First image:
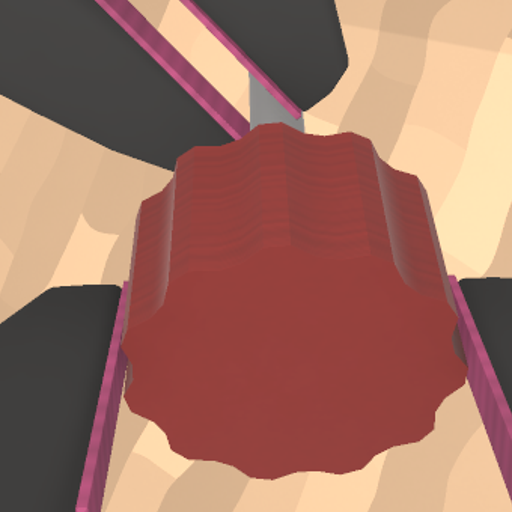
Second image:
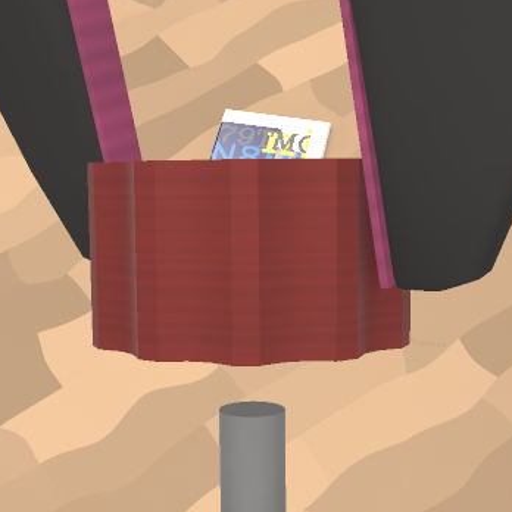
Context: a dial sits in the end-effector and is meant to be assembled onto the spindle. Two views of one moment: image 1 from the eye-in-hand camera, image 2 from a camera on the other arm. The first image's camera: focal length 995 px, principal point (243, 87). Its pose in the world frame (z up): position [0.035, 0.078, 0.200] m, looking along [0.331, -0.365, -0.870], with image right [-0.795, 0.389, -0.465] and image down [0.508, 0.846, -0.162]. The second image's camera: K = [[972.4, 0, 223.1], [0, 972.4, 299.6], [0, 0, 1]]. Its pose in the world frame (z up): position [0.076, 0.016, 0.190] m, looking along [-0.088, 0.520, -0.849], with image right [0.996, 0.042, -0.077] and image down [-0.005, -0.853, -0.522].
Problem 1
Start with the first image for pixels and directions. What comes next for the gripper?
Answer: It's lined up and straight, so slide it straight on.

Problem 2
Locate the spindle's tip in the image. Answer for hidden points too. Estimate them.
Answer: (281, 197)

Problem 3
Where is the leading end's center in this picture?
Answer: (285, 244)

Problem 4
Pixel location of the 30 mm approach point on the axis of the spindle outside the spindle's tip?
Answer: (298, 458)

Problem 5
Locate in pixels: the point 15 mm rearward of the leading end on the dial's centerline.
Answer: (293, 370)

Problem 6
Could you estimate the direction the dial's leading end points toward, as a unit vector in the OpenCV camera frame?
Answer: [-0.01, -0.56, 0.83]

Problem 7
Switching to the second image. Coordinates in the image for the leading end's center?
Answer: (251, 335)

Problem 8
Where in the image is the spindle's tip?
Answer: (252, 408)

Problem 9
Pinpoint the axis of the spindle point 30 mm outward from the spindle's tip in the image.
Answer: (247, 68)

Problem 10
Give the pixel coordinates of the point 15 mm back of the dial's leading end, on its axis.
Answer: (249, 165)

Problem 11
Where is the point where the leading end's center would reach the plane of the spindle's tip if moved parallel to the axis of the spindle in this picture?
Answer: (252, 408)

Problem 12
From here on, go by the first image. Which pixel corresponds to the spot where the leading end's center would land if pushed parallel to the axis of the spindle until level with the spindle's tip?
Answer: (282, 197)
